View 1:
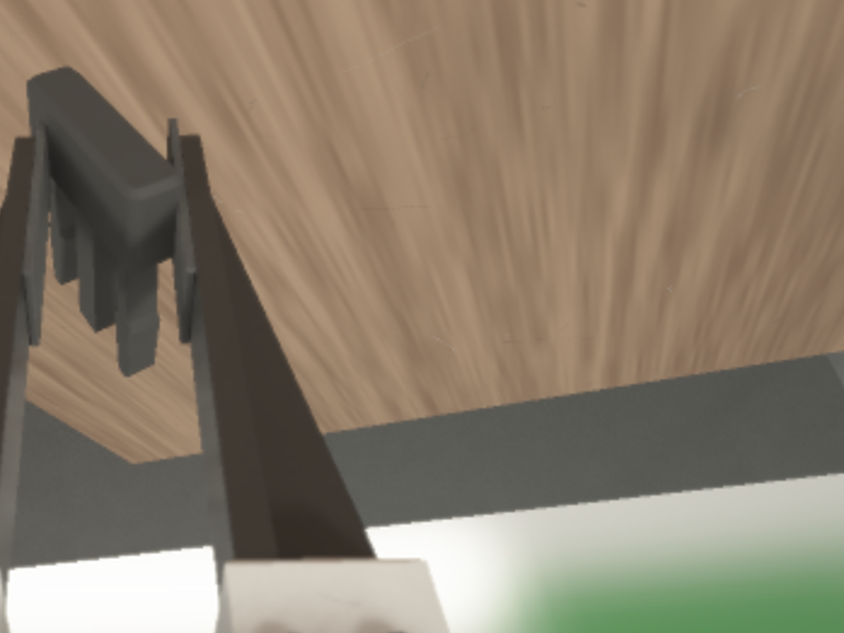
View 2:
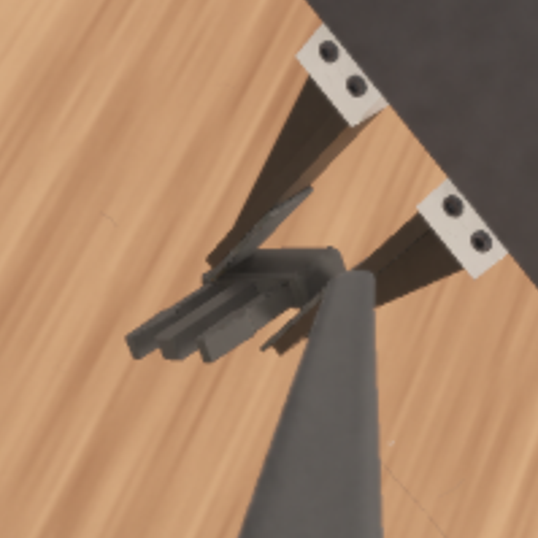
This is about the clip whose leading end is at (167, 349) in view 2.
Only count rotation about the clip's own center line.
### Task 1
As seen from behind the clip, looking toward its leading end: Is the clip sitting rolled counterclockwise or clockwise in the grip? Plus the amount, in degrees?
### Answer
Counterclockwise, 29°

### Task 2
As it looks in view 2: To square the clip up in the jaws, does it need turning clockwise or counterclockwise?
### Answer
Counterclockwise
